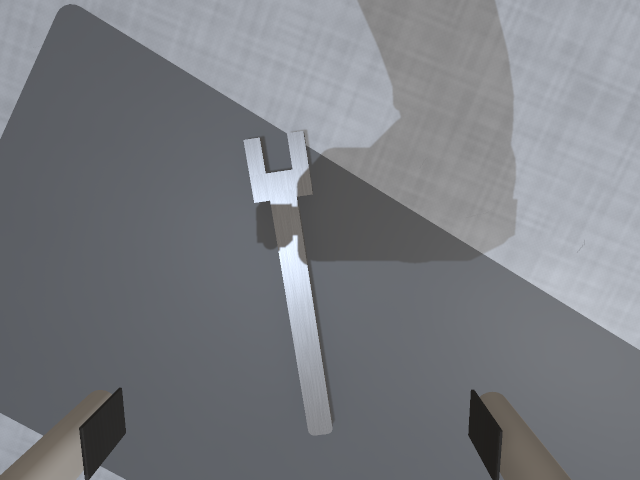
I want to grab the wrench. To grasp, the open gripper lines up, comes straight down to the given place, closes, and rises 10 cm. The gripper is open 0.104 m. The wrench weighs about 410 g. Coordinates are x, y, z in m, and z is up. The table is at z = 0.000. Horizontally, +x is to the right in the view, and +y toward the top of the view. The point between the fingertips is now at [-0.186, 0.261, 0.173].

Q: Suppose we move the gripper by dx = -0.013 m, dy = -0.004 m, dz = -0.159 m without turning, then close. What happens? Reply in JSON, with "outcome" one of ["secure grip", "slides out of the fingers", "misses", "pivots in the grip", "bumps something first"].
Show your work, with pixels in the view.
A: Open fingertips: [222, 283] and [369, 283]
Their height above the table: 0.014 m
Way in: clear.
Between the pads: nothing. They close 0.003 m short of it.
Answer: {"outcome": "misses"}

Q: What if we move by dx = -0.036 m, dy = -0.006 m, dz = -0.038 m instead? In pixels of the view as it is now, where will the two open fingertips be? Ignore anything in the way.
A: [85, 367] and [343, 368]

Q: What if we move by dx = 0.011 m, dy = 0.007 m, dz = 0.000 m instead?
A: [158, 388] and [508, 390]

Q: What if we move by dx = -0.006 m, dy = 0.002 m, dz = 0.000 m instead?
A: [102, 403] and [447, 405]

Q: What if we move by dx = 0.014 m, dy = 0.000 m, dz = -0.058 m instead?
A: [220, 334] and [453, 335]
